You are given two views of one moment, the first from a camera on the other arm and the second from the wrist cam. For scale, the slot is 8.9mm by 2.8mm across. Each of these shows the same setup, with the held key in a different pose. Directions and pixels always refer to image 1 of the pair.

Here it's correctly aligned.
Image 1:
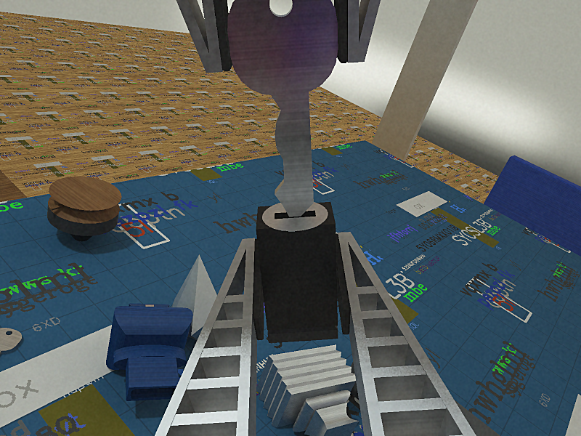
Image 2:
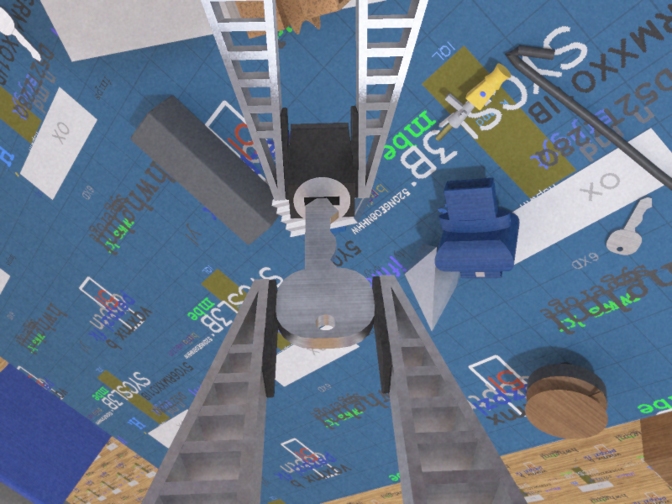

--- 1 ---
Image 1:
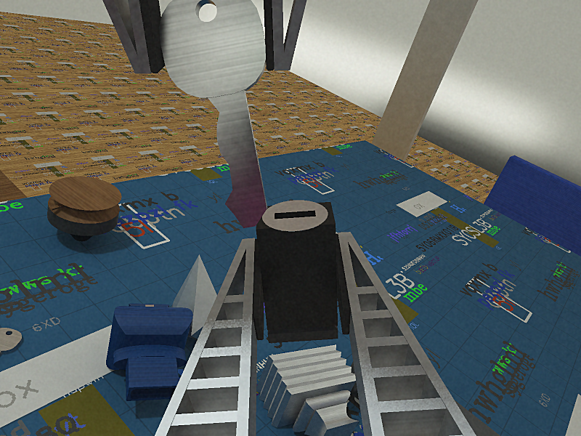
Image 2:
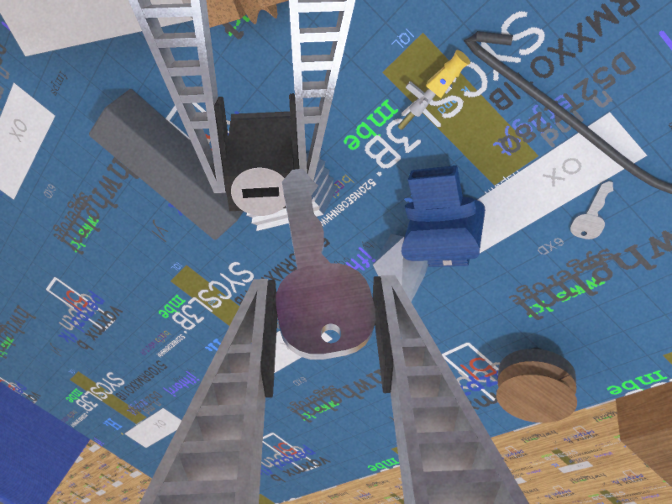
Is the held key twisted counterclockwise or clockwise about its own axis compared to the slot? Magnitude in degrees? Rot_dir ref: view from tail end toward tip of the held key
0°

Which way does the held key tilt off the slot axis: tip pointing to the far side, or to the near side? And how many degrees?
near side, 19°

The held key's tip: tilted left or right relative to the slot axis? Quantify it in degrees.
right, 5°

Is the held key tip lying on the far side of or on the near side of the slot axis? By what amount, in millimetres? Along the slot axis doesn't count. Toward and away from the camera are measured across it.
near side, 5.8 mm

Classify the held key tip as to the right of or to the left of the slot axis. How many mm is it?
left, 9.6 mm
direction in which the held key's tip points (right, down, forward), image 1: [0.18, 0.97, 0.17]
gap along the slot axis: 1.4 mm

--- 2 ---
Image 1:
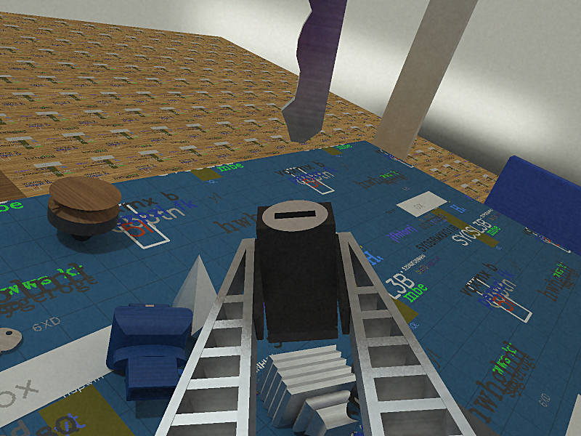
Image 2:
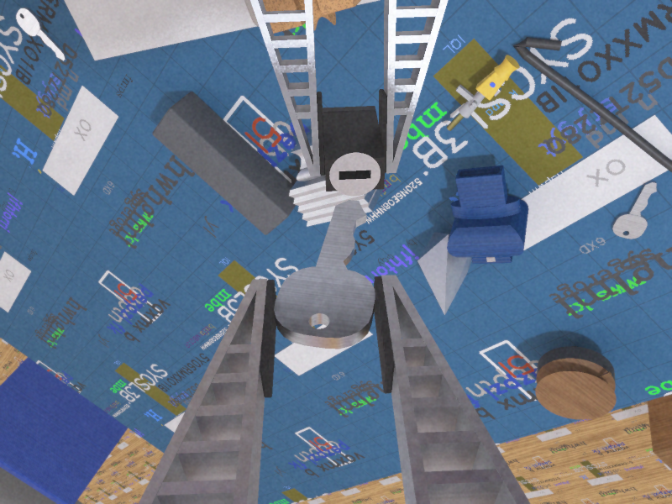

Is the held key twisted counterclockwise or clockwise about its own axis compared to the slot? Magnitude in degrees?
clockwise, 1°

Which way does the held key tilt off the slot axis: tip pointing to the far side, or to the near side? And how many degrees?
far side, 1°

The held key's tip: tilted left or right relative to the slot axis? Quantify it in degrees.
left, 13°

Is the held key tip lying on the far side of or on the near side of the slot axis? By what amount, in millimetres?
near side, 3.0 mm

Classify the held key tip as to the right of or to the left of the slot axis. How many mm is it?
right, 1.4 mm
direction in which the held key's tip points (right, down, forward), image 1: [-0.16, 0.86, 0.48]
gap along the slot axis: 17.8 mm

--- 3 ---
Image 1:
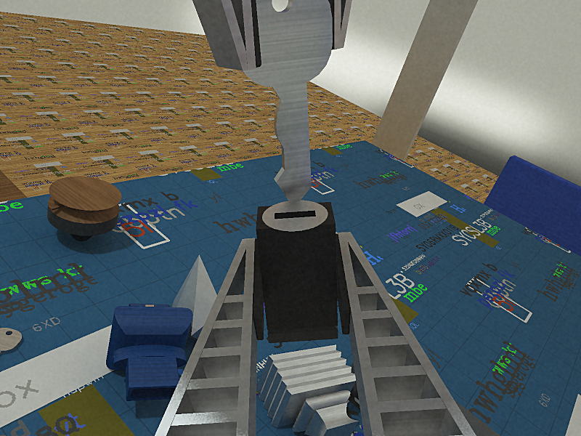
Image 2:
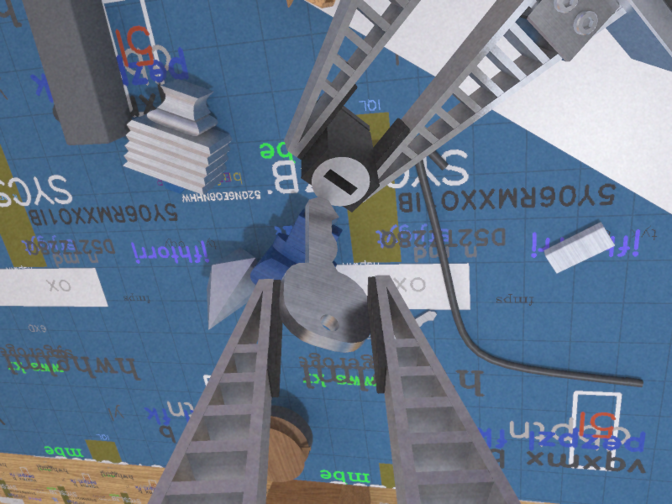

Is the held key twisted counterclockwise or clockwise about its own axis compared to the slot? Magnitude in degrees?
counterclockwise, 14°

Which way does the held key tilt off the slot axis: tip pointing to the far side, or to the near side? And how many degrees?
0°

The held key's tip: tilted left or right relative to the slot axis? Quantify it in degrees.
0°

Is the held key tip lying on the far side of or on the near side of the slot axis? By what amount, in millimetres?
far side, 7.2 mm

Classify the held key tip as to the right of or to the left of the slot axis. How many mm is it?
left, 0.1 mm
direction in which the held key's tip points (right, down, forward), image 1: [0.06, 0.88, 0.47]
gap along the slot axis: 0.1 mm

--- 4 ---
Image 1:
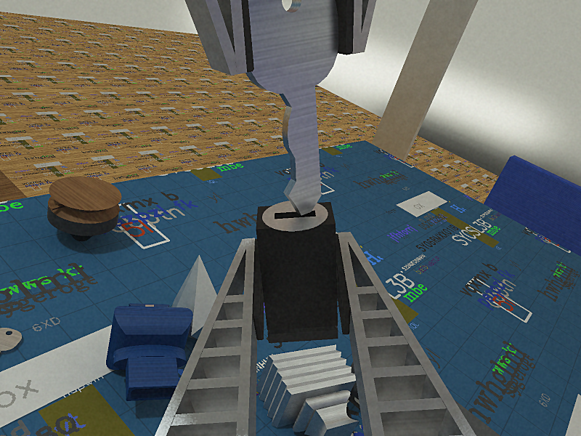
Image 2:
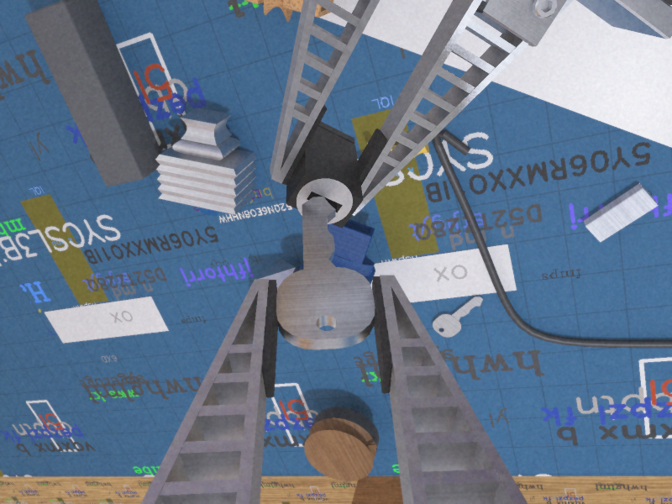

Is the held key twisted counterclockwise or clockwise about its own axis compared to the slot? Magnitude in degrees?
counterclockwise, 31°

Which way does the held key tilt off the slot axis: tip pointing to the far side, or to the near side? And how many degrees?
0°

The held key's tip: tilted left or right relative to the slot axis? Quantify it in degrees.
right, 1°

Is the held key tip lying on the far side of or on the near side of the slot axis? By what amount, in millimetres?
near side, 0.2 mm

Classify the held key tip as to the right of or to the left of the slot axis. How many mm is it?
right, 1.9 mm
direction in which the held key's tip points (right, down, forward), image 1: [0.08, 0.88, 0.47]
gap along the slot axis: 0.7 mm

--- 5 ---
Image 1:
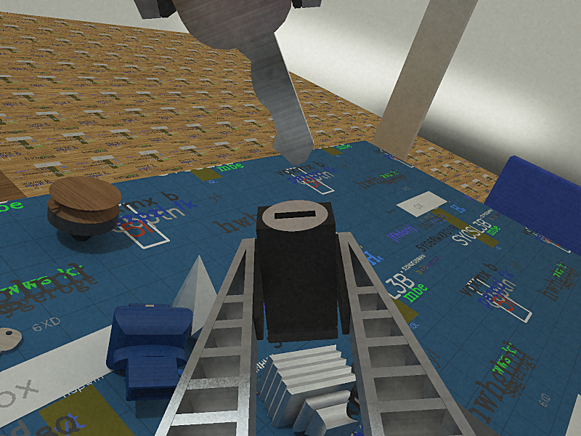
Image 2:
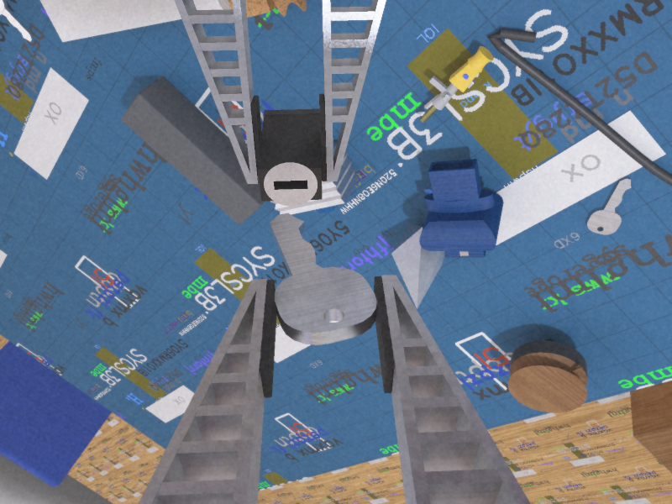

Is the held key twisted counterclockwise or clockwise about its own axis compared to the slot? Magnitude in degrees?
0°

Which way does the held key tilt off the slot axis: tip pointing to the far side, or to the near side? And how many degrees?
far side, 9°

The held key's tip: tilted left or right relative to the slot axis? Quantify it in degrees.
right, 16°

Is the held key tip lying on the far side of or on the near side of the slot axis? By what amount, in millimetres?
far side, 1.6 mm

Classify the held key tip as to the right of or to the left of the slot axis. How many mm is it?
right, 1.6 mm
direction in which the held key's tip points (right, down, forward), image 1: [0.33, 0.75, 0.58]
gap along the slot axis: 11.6 mm
